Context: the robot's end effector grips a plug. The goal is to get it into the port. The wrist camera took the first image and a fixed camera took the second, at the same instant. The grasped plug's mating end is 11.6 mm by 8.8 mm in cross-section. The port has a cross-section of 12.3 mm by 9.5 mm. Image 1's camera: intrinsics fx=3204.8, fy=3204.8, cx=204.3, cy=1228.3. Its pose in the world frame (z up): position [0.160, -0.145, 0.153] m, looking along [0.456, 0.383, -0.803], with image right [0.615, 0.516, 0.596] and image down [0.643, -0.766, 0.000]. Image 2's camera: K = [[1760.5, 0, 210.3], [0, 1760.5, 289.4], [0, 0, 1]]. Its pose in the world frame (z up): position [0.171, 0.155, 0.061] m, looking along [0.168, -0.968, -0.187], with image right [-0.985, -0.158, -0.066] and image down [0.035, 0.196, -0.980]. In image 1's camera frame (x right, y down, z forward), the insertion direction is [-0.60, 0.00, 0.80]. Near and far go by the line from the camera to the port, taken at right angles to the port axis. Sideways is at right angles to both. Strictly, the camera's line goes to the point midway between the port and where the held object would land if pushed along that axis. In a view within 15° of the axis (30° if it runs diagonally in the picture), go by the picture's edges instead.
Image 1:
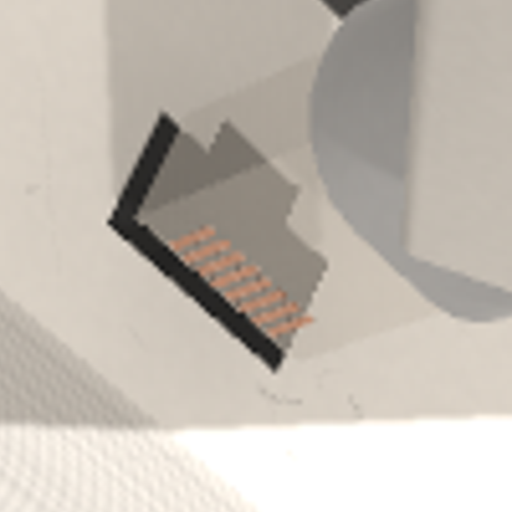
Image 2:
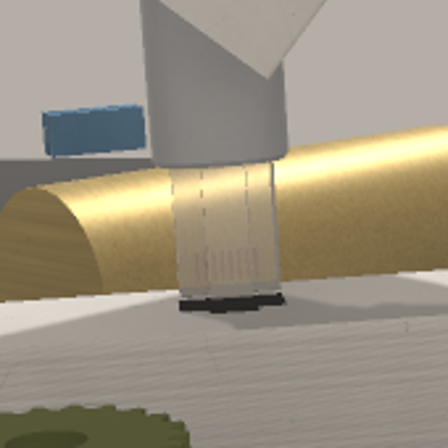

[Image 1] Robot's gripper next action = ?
It's lined up and straight, so guide it straight in.

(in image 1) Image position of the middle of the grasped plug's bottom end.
(239, 241)

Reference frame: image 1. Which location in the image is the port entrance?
(220, 244)

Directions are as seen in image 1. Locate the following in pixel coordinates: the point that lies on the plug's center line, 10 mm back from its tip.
(364, 190)

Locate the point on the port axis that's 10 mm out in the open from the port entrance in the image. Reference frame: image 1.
(343, 193)

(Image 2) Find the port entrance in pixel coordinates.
(231, 302)

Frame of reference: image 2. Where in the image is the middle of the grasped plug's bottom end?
(229, 289)

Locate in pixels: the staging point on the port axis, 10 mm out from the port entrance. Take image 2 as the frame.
(226, 217)

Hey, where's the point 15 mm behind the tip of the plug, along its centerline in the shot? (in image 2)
(220, 160)

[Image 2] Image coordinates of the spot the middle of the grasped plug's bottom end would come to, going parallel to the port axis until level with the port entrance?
(230, 302)

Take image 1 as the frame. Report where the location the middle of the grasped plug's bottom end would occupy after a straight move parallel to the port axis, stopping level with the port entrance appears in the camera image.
(220, 248)
